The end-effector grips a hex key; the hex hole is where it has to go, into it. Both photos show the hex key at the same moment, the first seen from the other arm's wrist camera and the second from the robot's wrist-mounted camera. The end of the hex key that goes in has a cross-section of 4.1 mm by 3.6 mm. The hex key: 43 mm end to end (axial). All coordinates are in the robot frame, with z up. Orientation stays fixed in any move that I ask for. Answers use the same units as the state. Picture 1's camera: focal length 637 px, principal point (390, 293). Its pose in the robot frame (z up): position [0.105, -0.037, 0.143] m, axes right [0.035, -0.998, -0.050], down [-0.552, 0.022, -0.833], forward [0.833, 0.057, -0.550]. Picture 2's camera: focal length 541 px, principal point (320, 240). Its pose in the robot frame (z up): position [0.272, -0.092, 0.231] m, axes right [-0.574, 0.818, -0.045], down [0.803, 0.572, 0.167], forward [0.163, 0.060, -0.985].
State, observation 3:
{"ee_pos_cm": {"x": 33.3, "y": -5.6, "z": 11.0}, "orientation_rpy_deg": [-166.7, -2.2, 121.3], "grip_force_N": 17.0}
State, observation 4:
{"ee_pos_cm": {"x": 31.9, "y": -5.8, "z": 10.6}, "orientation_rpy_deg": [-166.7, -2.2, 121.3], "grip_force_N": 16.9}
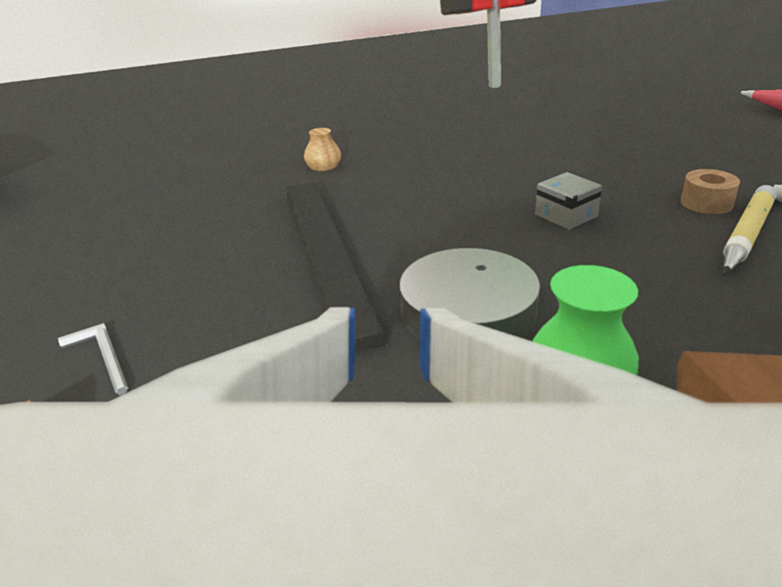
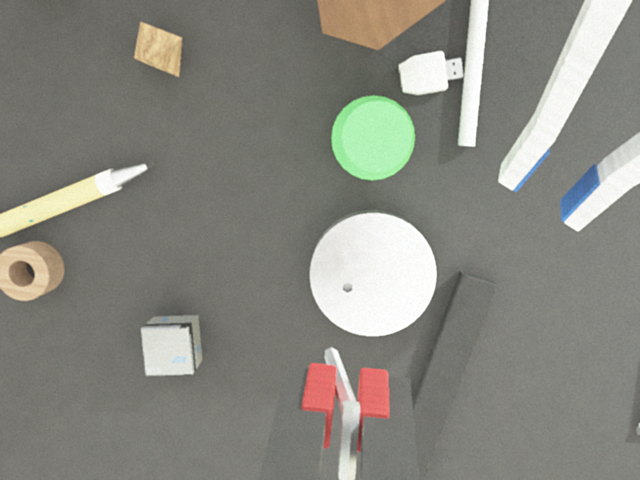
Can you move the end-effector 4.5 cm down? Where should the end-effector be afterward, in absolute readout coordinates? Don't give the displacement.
{"x": 31.9, "y": -5.8, "z": 6.1}
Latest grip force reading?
16.9 N
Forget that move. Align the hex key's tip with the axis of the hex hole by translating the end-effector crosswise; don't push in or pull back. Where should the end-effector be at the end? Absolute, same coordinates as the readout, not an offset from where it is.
{"x": 31.4, "y": -5.5, "z": 10.6}
